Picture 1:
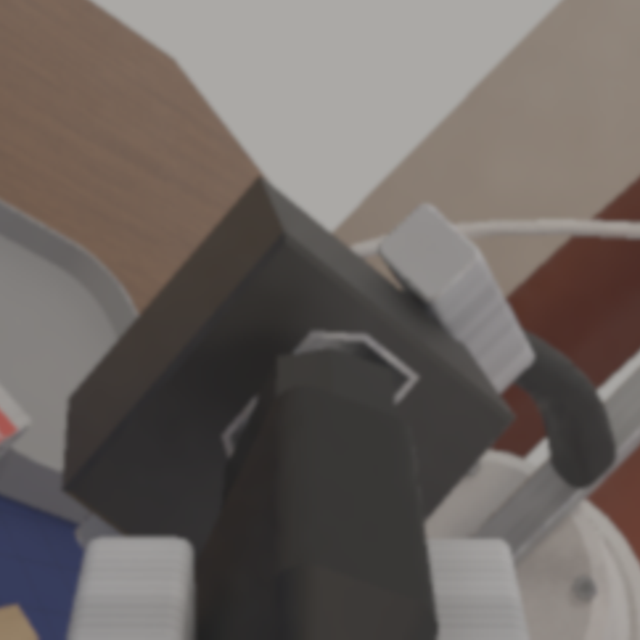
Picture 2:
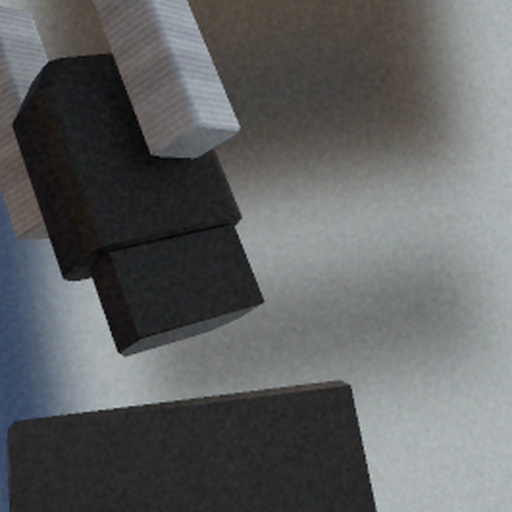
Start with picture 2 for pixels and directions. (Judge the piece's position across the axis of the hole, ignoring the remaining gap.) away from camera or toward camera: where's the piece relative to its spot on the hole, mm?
away from camera, 5.7 mm

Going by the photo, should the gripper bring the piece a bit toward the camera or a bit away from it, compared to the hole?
A bit toward the camera, 5.7 mm.

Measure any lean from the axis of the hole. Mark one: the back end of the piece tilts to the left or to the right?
left

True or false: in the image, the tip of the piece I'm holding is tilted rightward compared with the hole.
True

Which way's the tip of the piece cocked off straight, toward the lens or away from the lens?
Away

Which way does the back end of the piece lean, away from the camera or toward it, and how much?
Toward the camera, 3.2 degrees.

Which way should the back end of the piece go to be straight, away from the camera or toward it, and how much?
Away from the camera, 3.2 degrees.
